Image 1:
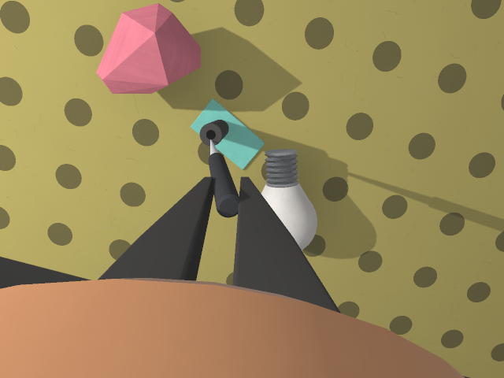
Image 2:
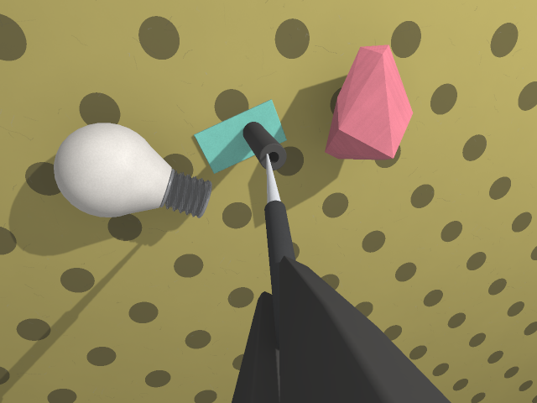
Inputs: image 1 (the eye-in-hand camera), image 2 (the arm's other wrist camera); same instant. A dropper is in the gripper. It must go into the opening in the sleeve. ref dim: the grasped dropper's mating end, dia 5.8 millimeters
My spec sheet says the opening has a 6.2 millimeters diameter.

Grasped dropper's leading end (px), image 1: [211, 140]
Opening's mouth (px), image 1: [210, 134]
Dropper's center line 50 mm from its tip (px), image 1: [216, 159]
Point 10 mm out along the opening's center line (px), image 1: [208, 136]
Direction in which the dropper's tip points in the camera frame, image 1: [-0.18, -0.34, 0.92]
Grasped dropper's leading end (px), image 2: [267, 154]
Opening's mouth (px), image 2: [273, 157]
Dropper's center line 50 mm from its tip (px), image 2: [274, 206]
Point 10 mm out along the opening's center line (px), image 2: [277, 163]
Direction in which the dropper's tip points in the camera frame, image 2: [-0.06, -0.53, 0.85]
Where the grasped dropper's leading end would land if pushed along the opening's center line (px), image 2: [267, 154]
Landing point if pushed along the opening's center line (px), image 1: [211, 140]
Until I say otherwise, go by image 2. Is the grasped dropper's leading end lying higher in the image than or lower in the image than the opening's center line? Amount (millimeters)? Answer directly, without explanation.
Higher, 1.8 mm
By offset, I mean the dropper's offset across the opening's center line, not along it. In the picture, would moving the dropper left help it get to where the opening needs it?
No
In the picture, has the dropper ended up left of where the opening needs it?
Yes
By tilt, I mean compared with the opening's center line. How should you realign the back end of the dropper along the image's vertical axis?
Tilt it up
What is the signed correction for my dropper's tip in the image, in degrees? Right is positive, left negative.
-9.2°
